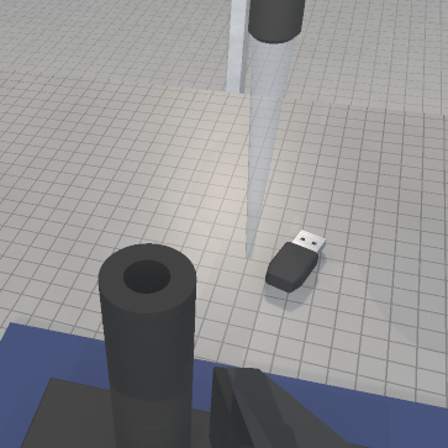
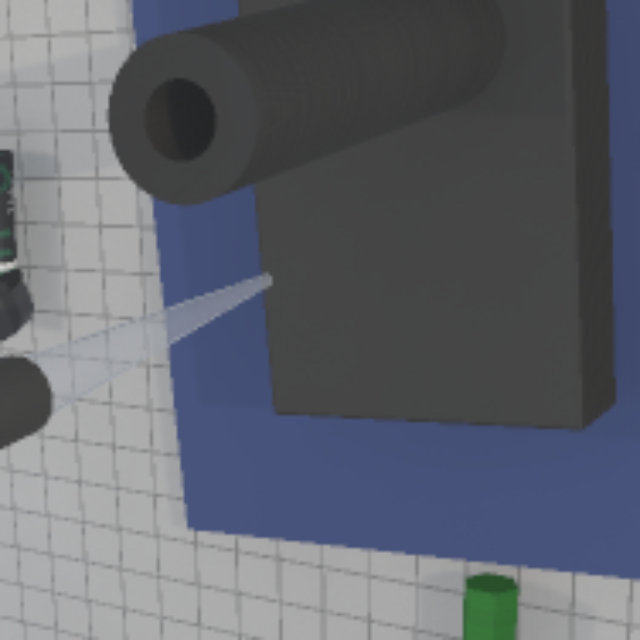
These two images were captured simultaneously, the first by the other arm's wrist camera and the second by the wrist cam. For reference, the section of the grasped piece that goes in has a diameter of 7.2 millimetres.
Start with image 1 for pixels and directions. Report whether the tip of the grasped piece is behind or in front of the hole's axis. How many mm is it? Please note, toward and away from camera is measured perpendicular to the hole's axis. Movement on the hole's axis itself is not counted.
Behind, 7 mm

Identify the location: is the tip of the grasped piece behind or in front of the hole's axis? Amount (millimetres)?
Behind, 7 mm

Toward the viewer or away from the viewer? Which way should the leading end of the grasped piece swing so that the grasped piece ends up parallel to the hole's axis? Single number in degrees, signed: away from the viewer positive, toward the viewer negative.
0
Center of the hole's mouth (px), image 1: (146, 276)
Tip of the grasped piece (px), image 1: (248, 257)
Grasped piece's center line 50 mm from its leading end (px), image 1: (272, 49)
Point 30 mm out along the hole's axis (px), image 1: (142, 167)
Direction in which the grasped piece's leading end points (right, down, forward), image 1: [0.09, 0.74, 0.67]
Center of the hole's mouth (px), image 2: (179, 120)
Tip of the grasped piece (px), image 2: (268, 279)
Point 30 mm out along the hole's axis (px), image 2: (44, 161)
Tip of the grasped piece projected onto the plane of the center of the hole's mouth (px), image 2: (268, 279)
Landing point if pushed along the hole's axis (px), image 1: (248, 258)

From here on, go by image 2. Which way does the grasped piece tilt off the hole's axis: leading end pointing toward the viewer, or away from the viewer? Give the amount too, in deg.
0 deg
